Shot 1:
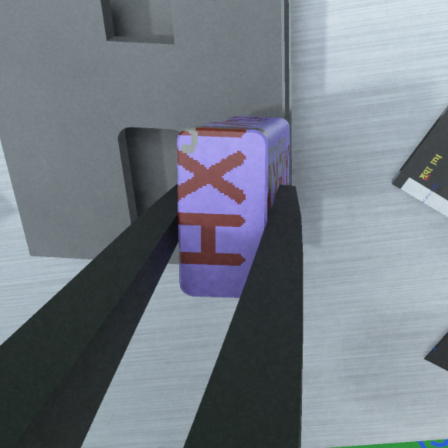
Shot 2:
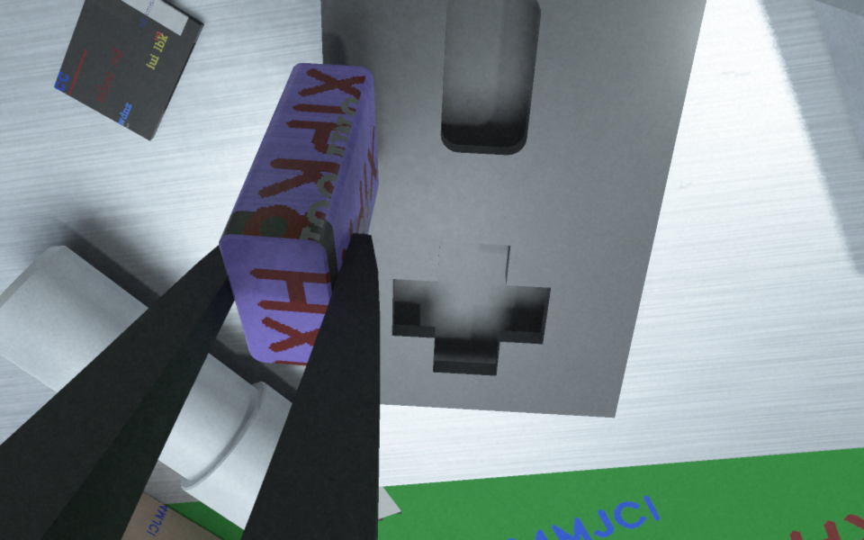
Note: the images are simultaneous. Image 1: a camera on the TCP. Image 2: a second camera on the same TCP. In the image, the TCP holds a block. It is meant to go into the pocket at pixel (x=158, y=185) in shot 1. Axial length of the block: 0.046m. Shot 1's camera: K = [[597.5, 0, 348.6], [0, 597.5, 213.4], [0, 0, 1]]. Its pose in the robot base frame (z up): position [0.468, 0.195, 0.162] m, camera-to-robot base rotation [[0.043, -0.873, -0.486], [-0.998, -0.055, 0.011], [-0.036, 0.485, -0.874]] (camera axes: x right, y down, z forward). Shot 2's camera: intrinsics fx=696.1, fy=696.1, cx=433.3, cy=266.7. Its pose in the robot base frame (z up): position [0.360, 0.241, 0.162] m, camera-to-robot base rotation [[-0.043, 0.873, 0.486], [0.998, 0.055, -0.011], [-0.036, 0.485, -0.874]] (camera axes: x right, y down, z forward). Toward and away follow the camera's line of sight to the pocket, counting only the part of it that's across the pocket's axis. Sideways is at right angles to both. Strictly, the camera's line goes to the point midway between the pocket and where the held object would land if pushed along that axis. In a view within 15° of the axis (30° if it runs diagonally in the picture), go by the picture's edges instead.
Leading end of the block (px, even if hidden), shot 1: (257, 177)
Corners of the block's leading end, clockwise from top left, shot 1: (228, 117), (288, 119), (285, 235), (228, 233)
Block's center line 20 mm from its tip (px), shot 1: (245, 191)
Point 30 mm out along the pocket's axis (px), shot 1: (116, 244)
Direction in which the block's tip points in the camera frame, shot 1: [-0.02, -0.20, 0.98]
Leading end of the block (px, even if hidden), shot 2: (338, 131)
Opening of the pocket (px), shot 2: (488, 77)
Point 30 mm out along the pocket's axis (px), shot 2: (494, 121)
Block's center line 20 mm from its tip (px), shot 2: (318, 197)
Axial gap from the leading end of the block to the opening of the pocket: 11 mm
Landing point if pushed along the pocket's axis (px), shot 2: (346, 114)
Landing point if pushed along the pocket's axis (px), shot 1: (265, 159)

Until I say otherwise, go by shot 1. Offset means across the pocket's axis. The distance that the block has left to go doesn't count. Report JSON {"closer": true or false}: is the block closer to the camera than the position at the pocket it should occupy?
{"closer": true}

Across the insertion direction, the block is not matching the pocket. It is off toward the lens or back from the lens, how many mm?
Toward the lens, 22 mm.

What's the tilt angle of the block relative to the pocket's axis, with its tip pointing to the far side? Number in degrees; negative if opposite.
16

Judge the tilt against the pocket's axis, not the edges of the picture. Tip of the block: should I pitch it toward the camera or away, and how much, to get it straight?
Toward, 16°
